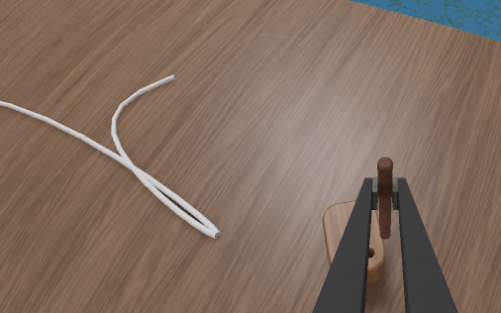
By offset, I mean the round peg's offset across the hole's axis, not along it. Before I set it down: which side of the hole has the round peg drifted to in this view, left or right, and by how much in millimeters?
Right, 7.6 millimeters
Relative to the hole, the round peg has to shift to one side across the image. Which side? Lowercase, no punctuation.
left
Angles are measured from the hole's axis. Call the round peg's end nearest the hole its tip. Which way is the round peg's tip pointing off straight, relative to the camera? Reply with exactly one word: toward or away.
away
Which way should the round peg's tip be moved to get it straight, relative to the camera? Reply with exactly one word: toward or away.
toward
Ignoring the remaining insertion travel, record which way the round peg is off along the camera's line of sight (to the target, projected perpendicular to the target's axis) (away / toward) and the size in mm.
Away, 6.3 mm
